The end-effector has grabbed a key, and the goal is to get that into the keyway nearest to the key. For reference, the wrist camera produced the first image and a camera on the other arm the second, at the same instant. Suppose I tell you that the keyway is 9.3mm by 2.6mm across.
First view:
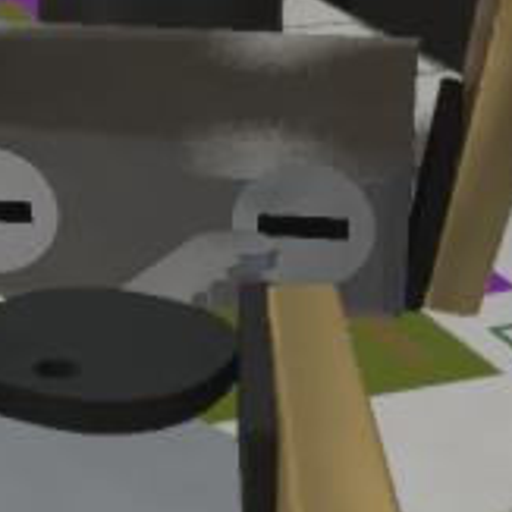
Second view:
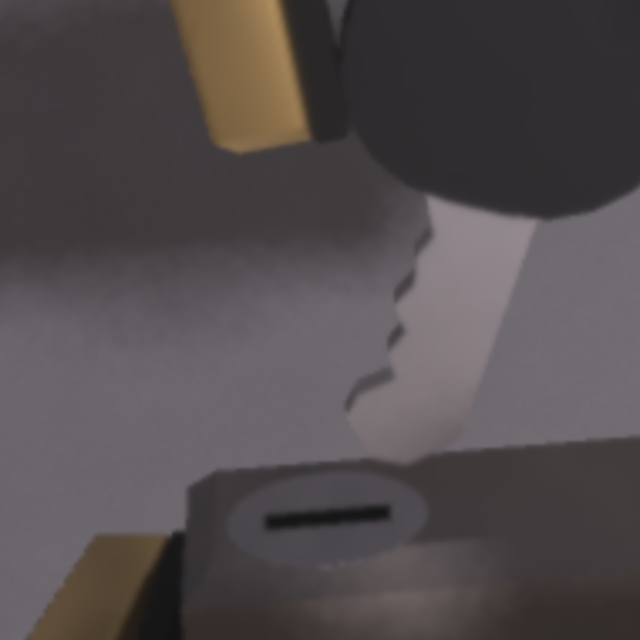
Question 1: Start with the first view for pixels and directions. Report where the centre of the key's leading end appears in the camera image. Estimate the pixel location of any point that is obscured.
(252, 241)
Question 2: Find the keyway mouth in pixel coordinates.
(303, 227)
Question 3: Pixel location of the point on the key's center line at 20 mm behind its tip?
(164, 305)
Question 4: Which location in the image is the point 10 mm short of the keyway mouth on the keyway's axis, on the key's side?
(295, 274)
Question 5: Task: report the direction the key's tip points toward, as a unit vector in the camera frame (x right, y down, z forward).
[0.43, -0.27, 0.86]
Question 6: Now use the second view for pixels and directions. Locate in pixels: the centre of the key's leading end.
(388, 453)
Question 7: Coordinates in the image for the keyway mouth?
(327, 518)
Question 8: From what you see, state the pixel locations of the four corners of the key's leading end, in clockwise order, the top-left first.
(370, 441), (405, 449), (406, 464), (371, 457)
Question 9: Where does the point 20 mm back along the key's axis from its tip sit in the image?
(467, 218)
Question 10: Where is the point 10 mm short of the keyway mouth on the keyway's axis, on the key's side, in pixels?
(317, 395)
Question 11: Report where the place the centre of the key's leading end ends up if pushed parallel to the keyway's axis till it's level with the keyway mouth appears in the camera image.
(392, 518)
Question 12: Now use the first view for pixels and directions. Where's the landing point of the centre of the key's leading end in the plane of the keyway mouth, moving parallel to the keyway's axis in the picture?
(257, 216)
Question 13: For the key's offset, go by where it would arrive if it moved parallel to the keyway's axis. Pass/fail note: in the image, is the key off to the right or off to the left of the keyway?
Off to the left
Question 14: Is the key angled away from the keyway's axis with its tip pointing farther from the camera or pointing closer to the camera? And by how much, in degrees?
5.8° farther
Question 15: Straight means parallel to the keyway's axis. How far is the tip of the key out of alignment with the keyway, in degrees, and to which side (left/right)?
19.6 degrees, right
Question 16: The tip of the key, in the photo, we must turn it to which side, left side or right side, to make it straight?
left
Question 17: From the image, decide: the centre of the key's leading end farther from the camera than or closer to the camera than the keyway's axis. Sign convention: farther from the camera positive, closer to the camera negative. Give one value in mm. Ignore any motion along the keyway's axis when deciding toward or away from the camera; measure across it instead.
0
